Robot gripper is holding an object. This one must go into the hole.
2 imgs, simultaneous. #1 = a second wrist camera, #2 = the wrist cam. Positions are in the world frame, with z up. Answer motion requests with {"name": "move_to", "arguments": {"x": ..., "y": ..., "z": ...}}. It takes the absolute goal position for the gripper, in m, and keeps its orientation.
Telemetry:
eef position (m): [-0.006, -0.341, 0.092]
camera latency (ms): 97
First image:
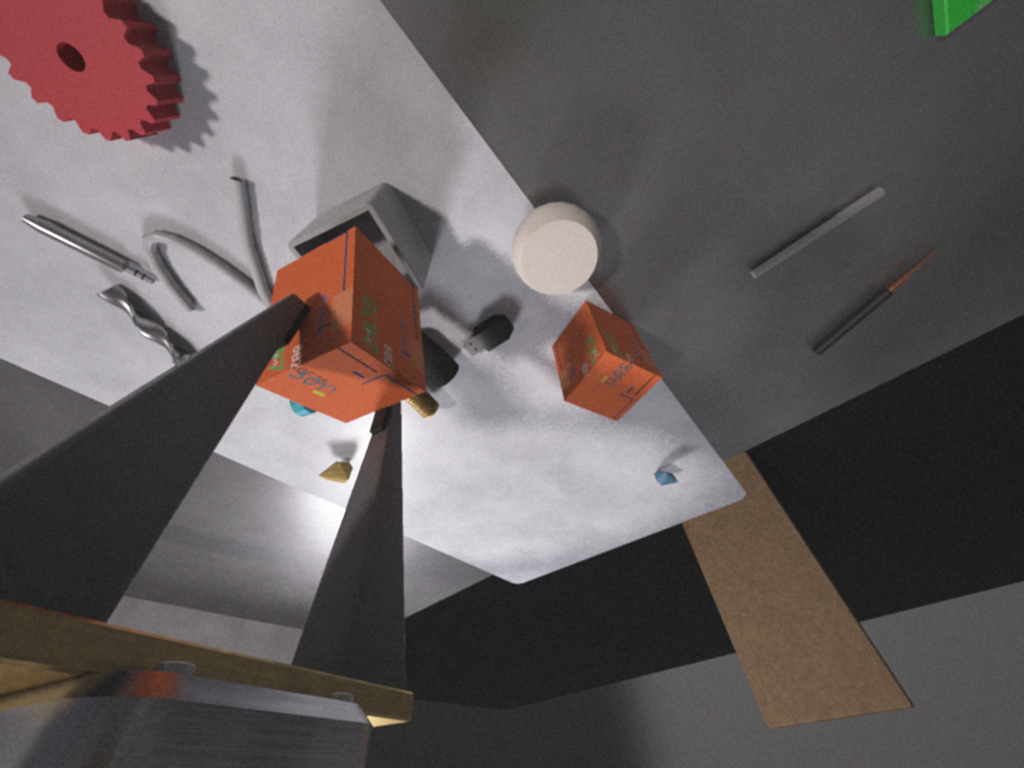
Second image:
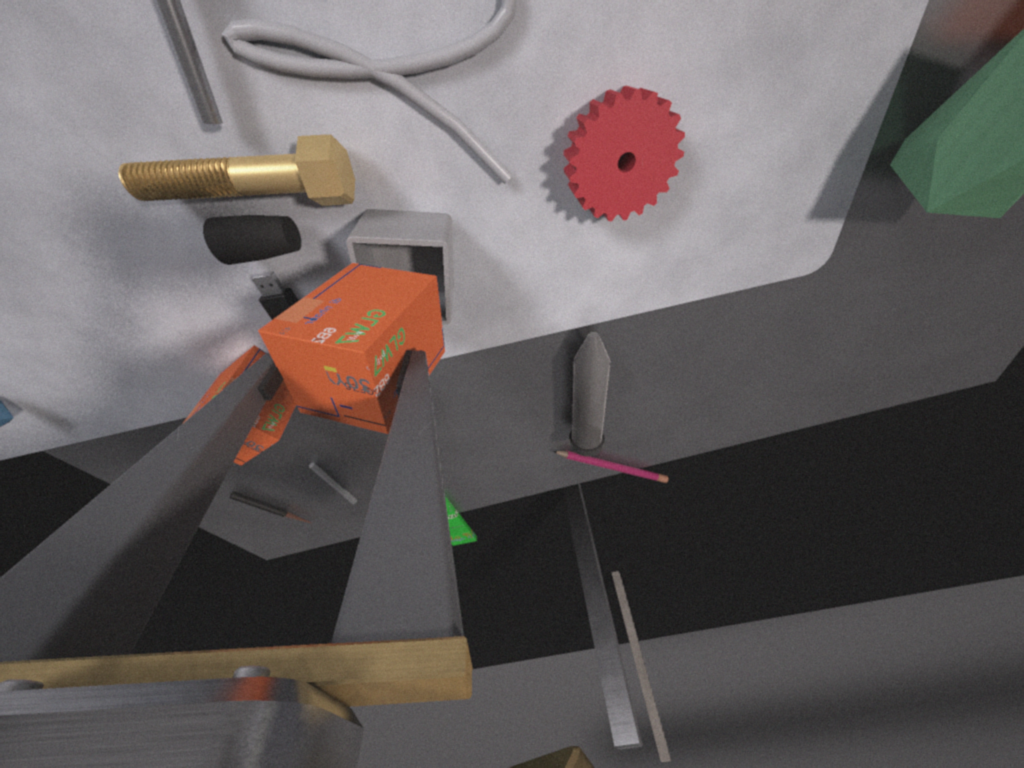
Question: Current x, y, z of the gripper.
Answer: [-0.006, -0.341, 0.092]
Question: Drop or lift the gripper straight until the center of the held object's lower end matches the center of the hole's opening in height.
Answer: {"name": "move_to", "arguments": {"x": -0.006, "y": -0.341, "z": 0.074}}
